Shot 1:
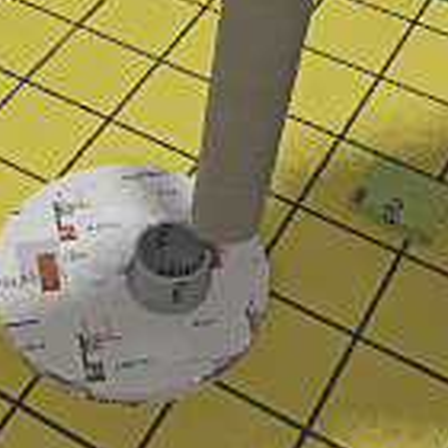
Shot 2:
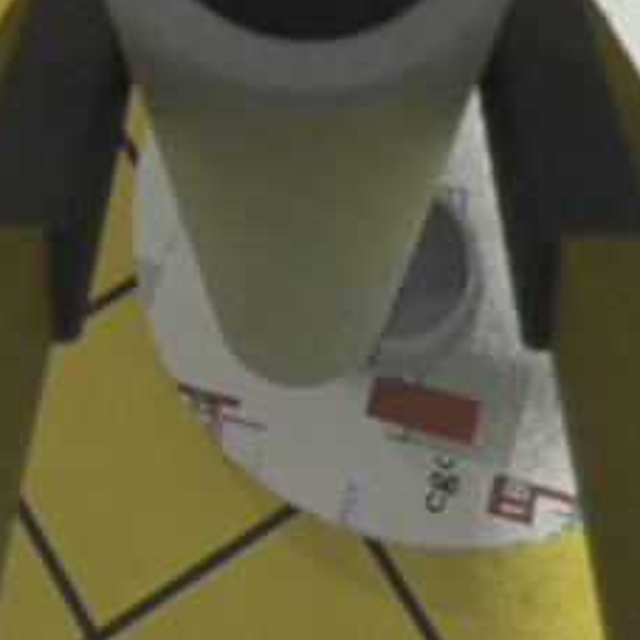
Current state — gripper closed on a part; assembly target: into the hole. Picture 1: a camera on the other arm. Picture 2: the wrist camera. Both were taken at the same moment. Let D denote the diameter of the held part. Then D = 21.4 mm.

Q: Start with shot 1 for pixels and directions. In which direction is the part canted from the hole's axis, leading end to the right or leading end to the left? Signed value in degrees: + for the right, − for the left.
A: 0.0

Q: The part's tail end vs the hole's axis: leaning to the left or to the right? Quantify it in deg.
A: 0.0 degrees

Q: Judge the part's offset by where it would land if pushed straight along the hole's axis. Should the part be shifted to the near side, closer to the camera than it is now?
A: No

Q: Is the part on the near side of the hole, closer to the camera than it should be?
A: Yes

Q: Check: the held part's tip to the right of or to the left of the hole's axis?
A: Right

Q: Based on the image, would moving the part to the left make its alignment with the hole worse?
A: No

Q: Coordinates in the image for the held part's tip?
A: (225,216)

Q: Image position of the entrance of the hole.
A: (171,250)

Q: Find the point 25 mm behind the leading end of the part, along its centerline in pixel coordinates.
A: (236,160)

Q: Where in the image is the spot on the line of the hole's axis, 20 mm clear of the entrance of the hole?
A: (176,212)

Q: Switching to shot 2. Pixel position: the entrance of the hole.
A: (390,260)

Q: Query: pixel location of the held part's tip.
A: (301,299)

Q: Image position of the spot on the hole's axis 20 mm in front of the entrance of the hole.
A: (398,234)

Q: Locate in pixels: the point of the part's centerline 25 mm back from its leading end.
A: (301,266)

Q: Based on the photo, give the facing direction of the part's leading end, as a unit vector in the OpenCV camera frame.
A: [0.00, 0.32, 0.95]

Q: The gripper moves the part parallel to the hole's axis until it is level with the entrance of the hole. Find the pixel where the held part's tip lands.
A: (300,327)

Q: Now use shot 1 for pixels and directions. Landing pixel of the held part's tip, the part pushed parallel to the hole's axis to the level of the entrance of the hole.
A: (215,269)

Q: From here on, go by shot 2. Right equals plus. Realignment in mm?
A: 12.6 mm

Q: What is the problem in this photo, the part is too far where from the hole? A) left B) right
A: A
